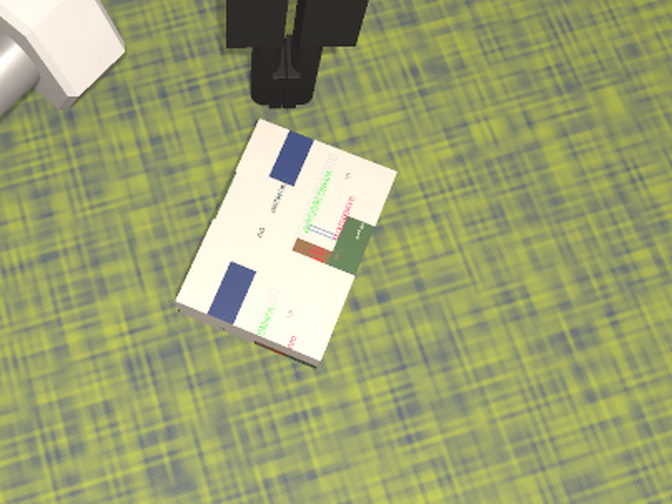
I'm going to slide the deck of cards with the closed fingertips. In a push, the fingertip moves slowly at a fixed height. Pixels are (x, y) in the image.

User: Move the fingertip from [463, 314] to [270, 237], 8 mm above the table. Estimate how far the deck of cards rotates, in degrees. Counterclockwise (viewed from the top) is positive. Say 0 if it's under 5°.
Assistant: 0
